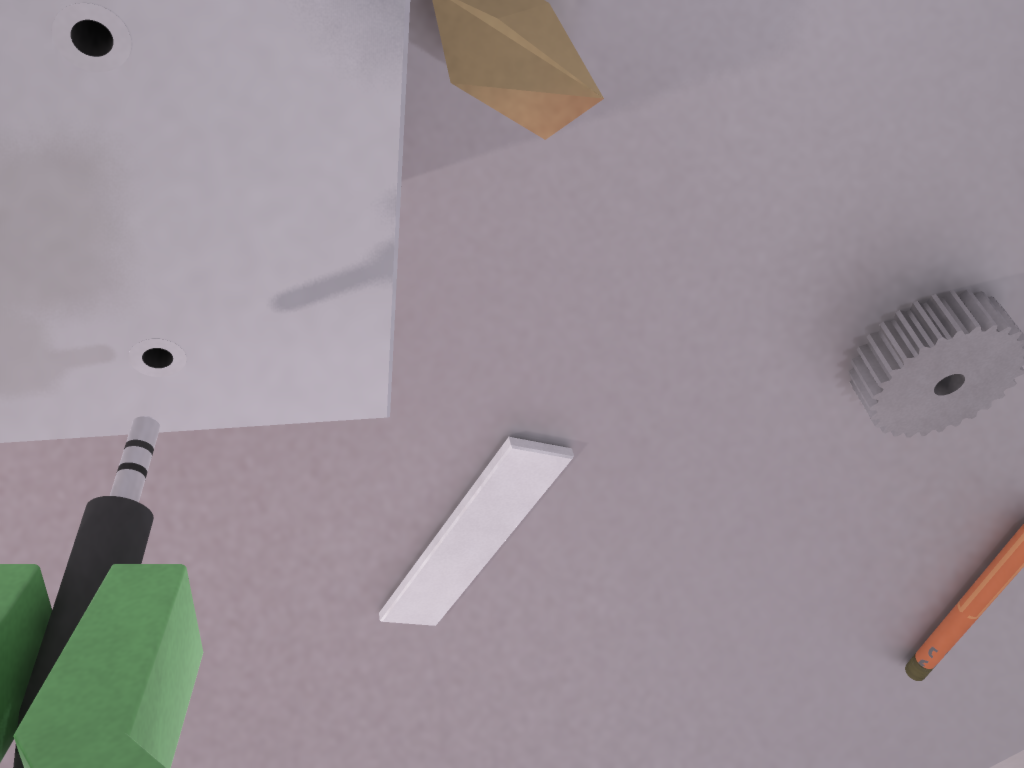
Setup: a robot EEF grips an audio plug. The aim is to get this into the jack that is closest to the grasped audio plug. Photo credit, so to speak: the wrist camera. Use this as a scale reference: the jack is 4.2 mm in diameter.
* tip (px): (147, 421)
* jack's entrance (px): (157, 358)
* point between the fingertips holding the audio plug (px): (87, 611)
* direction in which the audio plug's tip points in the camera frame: [0.00, -0.78, 0.63]
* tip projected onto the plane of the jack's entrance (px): (152, 348)
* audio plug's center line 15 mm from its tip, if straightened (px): (140, 514)
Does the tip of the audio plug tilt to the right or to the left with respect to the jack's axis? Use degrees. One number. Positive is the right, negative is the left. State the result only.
+10
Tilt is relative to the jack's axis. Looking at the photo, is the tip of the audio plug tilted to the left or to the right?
To the right.
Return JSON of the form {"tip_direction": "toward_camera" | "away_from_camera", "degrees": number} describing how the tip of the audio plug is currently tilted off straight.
{"tip_direction": "toward_camera", "degrees": 6}
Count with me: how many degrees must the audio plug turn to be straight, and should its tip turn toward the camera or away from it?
6 degrees, away from the camera.
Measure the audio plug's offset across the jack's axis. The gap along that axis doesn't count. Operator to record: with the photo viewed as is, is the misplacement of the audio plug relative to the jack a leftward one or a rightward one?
Leftward
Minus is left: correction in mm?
1 mm
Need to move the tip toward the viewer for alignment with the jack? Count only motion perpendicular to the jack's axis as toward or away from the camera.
no
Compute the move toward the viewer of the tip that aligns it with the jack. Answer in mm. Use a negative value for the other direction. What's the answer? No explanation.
-2
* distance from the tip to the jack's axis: 2 mm
